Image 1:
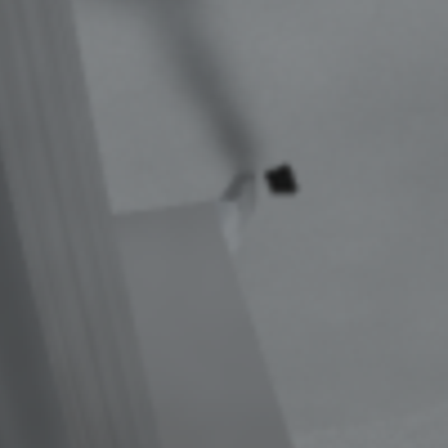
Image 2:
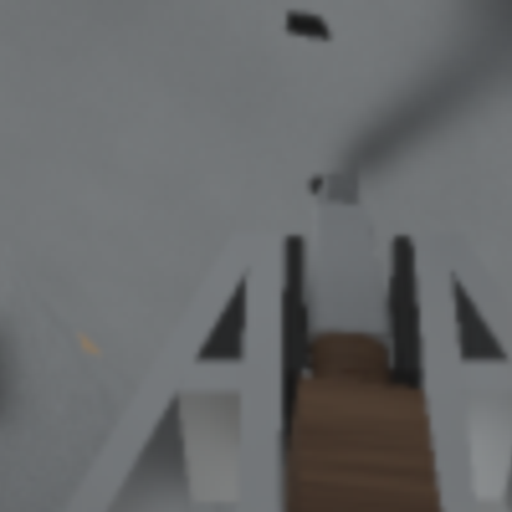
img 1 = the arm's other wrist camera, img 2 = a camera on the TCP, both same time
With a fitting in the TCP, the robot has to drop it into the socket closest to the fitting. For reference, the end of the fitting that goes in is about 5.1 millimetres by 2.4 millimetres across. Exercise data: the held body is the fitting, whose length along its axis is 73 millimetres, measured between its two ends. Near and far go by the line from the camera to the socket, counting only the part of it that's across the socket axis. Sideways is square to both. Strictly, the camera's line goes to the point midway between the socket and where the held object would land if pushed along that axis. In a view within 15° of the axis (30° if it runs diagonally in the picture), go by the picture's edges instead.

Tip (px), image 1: (252, 180)
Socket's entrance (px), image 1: (281, 181)
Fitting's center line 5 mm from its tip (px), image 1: (240, 198)
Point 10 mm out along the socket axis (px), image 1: (291, 249)
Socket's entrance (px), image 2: (328, 188)
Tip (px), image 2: (339, 176)
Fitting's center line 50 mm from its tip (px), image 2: (351, 404)
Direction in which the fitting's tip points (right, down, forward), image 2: [0.00, -0.43, 0.90]
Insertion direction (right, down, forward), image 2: [0.45, -0.61, 0.65]
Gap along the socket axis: 1 mm
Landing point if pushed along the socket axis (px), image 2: (341, 173)
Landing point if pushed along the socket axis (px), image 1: (252, 176)
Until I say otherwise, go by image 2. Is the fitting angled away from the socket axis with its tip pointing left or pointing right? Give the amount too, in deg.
Left, 15.2 deg
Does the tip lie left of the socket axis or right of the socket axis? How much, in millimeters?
0 mm
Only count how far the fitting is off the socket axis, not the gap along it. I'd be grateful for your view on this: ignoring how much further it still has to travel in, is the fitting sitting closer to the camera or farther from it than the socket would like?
closer
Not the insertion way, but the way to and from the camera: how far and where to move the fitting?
4 mm farther from the camera
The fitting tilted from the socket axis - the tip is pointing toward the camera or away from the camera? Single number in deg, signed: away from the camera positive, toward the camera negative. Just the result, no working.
28.5
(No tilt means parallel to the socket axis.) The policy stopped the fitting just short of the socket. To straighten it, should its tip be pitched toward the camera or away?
Its tip should be pitched toward the camera.
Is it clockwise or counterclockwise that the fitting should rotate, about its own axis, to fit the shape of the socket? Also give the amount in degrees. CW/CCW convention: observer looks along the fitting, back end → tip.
Can't tell exactly from this view: probably between 15.0 deg clockwise and 15.0 deg counterclockwise. I'd look again from closer, or from another side.
